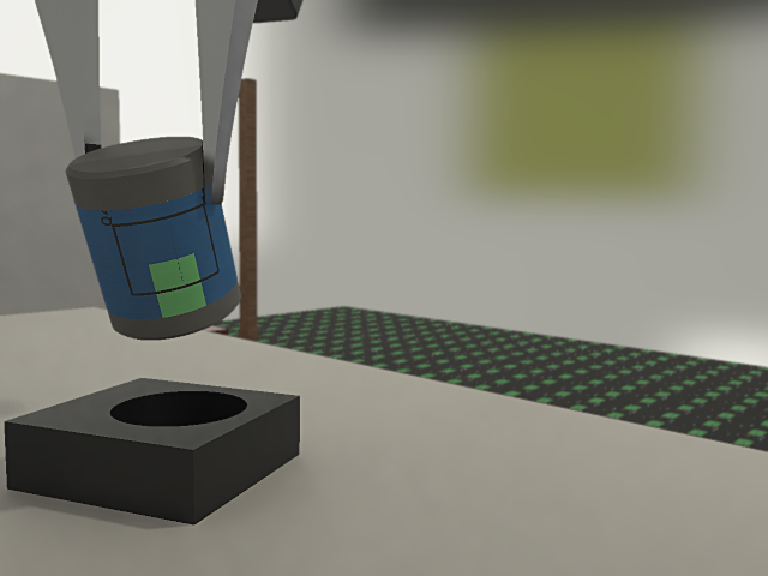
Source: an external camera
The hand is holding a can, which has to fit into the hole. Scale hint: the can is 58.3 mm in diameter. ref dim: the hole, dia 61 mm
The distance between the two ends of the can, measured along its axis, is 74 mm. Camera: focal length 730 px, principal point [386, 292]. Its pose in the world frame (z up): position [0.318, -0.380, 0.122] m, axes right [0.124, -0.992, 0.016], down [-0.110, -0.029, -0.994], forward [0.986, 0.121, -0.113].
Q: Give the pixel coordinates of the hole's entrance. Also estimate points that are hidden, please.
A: [180, 407]
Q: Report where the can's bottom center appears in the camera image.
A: [178, 311]
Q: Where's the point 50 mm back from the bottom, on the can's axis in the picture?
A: [151, 207]
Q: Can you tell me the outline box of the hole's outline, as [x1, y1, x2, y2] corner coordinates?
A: [110, 391, 246, 426]
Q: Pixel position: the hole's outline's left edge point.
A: [110, 411]
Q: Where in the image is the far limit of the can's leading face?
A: [174, 289]
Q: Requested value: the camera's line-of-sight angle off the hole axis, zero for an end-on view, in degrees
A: 75°
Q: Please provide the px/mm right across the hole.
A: 2.3
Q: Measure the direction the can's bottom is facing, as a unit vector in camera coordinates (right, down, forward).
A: [0.11, 0.90, 0.42]
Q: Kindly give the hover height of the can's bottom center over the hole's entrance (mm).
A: 44.7 mm
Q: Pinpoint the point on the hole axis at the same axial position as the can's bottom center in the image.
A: [178, 311]
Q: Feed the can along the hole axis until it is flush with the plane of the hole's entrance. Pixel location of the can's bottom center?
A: [179, 406]
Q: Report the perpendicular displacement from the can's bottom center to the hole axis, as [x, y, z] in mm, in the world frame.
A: [-1.3, -0.8, 0.0]
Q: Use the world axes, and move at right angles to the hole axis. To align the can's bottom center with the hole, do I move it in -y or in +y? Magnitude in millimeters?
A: -y, 0.8 mm
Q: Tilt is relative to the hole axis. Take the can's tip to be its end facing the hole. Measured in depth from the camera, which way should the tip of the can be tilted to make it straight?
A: Toward the camera
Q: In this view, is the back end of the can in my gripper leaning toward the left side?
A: Yes
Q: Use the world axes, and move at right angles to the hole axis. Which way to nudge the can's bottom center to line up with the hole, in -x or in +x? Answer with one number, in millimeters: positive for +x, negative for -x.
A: -1.3
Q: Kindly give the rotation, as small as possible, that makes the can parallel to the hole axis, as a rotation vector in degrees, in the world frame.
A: [5, 19, 0]
